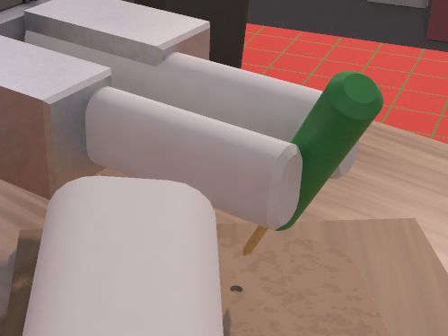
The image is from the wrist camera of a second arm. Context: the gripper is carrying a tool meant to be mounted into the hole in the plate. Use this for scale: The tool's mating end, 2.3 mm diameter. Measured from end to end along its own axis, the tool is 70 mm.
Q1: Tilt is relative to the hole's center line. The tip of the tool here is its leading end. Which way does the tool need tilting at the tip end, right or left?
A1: Right
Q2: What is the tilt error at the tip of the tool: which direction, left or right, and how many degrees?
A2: Left, 15°
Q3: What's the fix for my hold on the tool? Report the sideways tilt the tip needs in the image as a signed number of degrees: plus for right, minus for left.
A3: 15°
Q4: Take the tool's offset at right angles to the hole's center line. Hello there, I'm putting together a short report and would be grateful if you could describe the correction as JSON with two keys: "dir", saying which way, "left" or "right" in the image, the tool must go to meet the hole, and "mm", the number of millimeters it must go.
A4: {"dir": "left", "mm": 1.2}
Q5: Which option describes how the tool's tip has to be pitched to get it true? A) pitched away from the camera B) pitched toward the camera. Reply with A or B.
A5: B
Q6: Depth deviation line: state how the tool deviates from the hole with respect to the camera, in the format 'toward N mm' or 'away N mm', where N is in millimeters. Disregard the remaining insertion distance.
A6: away 1.9 mm
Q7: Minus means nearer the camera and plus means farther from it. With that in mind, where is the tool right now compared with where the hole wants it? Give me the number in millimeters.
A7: +1.9 mm
